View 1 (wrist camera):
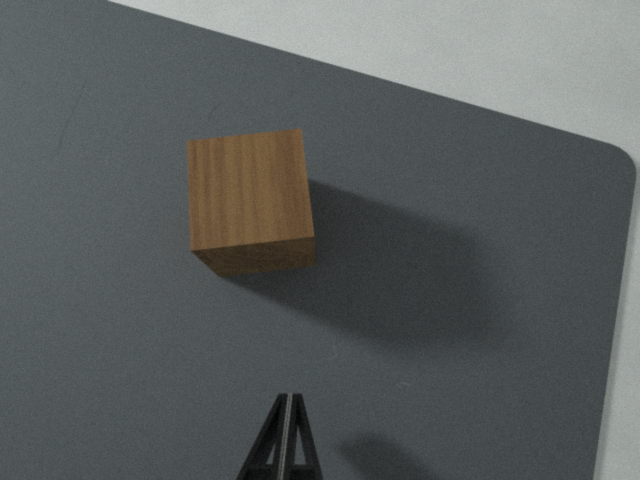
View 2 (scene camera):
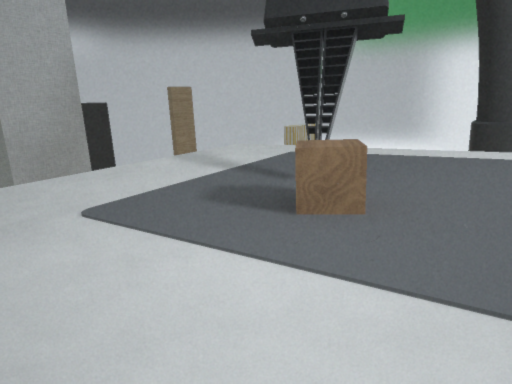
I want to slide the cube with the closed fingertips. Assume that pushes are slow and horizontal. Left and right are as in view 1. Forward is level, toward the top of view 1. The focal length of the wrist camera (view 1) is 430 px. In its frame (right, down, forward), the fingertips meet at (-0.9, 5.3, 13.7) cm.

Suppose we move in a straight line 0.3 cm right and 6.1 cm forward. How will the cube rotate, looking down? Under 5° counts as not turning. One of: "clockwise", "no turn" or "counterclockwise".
counterclockwise
